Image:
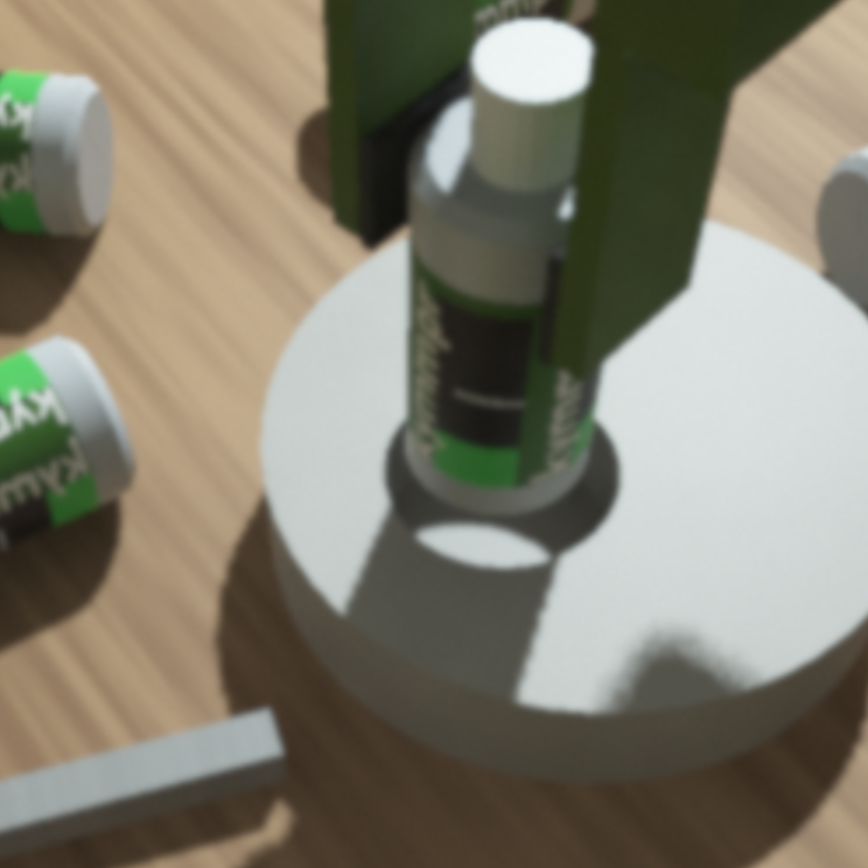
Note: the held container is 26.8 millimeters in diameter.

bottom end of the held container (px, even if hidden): [495, 451]
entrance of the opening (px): [501, 470]
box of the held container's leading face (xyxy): [418, 392, 572, 512]
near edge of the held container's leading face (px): [490, 512]
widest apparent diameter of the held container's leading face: 154 px
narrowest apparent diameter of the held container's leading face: 119 px
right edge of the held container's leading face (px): [572, 457]
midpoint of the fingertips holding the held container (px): [507, 262]
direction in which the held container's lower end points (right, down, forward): [0.03, 0.46, 0.89]
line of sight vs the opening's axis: 40°
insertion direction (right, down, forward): [0.03, 0.47, 0.88]
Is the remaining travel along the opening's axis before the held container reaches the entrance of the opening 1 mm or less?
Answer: no
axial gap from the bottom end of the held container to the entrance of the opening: 6 mm
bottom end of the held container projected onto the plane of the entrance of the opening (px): [493, 479]
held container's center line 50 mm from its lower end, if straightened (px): [520, 167]
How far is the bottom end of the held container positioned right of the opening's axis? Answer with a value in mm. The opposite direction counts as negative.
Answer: -1
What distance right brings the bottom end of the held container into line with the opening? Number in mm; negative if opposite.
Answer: 1
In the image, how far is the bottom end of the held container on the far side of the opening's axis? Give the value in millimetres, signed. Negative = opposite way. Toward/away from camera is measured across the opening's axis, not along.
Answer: -2
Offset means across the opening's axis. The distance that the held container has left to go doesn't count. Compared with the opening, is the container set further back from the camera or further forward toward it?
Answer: Further forward
